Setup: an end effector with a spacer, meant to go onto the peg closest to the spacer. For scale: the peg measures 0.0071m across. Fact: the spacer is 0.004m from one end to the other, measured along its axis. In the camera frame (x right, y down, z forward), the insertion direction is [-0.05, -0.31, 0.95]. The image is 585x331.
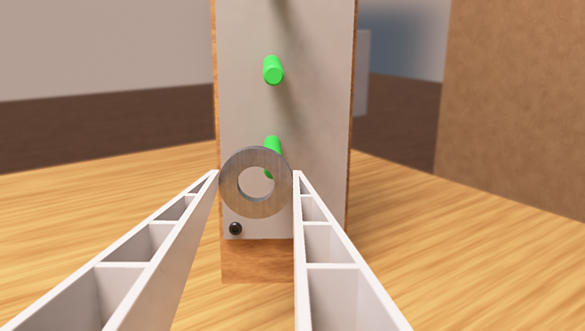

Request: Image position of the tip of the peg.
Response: [273, 170]
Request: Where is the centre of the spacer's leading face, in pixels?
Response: [256, 180]
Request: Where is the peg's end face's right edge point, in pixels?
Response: [281, 170]
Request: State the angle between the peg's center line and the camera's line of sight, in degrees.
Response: 18
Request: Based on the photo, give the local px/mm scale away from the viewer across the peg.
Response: 2.7
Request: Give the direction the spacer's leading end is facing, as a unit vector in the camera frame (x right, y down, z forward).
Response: [-0.01, -0.29, 0.96]
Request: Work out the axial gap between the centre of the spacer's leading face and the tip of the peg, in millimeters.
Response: 4.1
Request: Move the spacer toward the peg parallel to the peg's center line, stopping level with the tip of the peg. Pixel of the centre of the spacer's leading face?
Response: [256, 176]
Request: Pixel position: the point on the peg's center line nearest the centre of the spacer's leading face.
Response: [274, 174]
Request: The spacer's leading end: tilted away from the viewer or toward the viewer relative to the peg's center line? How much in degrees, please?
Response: 1° away
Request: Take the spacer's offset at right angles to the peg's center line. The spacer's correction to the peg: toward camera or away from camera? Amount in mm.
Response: Toward camera, 2.2 mm.
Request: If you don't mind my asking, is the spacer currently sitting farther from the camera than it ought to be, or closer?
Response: farther
